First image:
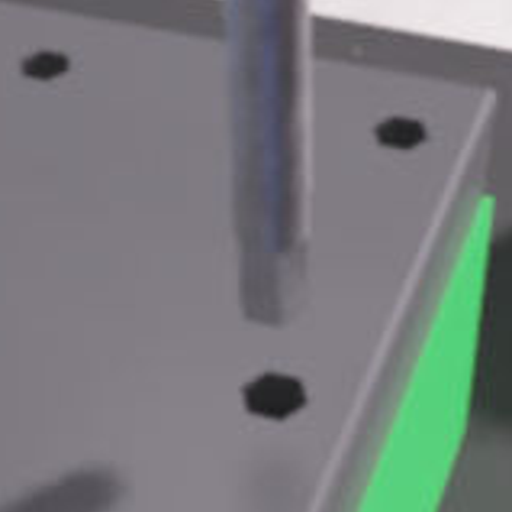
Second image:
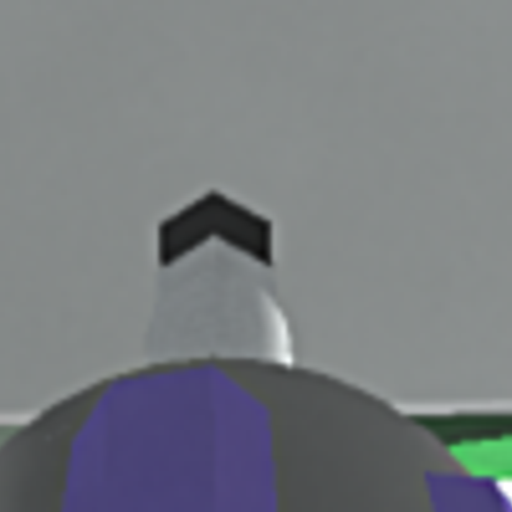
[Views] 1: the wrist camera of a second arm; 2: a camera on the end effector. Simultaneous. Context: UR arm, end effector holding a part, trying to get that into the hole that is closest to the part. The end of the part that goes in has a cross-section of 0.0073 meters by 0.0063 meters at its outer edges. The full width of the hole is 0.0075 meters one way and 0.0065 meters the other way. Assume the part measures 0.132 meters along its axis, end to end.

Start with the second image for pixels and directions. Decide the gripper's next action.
It's lined up and straight, so guide it straight in.
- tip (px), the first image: [272, 306]
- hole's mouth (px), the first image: [274, 395]
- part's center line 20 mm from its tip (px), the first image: [269, 140]
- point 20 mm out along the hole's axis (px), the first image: [272, 249]
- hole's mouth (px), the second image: [215, 257]
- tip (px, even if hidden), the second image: [216, 304]
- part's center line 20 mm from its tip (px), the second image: [218, 394]
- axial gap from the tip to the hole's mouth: 13 mm
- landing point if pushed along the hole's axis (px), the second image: [215, 256]
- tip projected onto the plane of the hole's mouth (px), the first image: [274, 395]
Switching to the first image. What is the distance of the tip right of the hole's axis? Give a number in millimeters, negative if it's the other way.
0
